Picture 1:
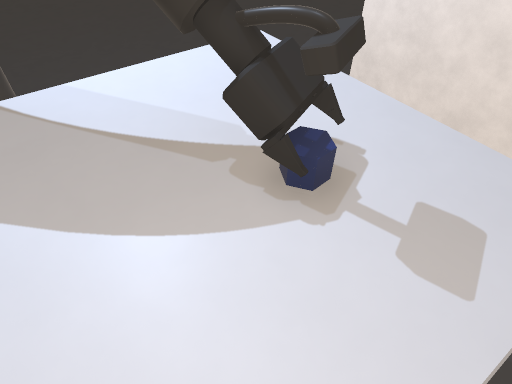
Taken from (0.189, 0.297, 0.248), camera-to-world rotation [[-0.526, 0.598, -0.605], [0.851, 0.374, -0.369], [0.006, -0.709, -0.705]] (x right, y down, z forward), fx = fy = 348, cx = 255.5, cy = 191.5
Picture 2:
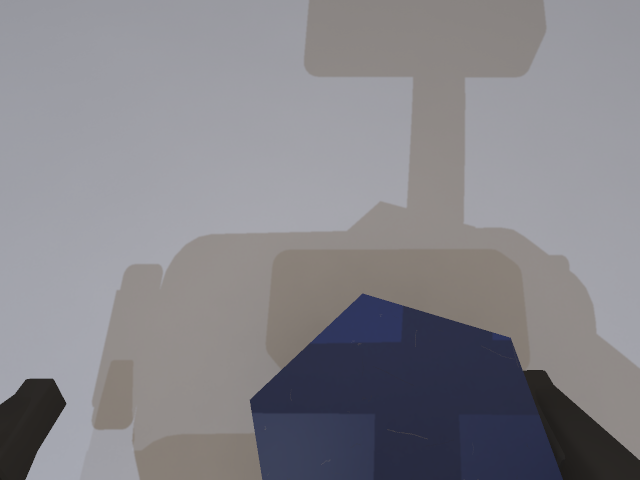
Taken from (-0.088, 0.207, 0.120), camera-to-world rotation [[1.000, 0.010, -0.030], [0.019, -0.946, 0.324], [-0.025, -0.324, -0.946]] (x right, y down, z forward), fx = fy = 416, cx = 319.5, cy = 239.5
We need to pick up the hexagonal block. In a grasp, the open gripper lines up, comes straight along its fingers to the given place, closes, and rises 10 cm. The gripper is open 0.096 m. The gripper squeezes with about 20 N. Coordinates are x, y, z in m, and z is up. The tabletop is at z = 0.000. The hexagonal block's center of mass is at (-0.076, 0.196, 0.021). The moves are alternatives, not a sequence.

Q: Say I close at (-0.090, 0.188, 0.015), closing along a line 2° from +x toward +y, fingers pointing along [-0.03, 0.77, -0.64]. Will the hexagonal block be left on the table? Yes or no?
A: No

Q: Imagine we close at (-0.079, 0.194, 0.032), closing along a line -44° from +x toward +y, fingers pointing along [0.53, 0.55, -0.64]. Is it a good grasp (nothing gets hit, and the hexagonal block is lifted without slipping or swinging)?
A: Yes.
